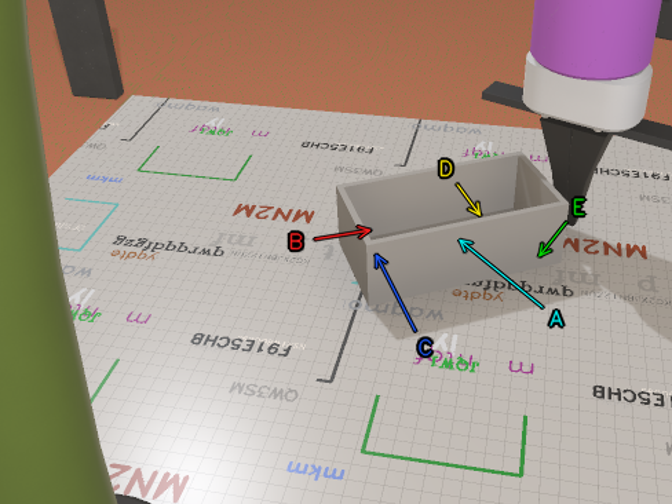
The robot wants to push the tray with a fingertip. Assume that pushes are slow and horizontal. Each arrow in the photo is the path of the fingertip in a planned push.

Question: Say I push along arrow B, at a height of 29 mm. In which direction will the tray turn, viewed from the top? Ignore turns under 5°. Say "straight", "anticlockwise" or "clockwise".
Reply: straight
